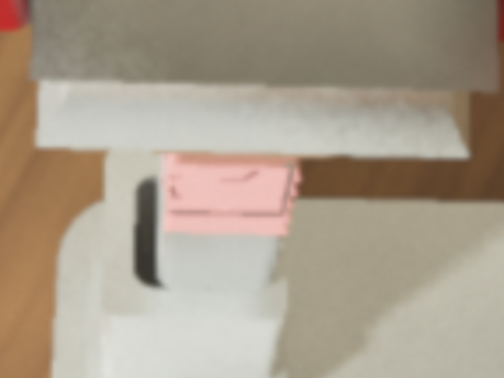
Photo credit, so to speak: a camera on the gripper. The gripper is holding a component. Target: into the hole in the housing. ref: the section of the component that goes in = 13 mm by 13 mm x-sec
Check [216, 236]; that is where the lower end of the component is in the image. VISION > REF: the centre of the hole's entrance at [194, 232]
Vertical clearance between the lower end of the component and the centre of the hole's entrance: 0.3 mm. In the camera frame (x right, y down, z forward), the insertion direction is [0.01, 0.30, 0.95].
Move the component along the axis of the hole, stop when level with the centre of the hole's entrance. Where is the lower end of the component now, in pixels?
[216, 238]
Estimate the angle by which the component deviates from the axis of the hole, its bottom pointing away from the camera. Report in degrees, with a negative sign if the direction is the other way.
1
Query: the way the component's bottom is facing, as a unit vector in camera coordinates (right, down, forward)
[0.01, 0.28, 0.96]
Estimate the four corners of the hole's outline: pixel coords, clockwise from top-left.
[135, 174], [256, 177], [255, 290], [132, 287]
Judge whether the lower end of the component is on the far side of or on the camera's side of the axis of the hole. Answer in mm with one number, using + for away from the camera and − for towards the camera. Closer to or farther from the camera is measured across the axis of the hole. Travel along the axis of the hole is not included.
-0.5
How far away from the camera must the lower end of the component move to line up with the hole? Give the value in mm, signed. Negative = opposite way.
0.5
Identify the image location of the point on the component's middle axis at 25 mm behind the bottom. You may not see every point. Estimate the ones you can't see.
[228, 143]
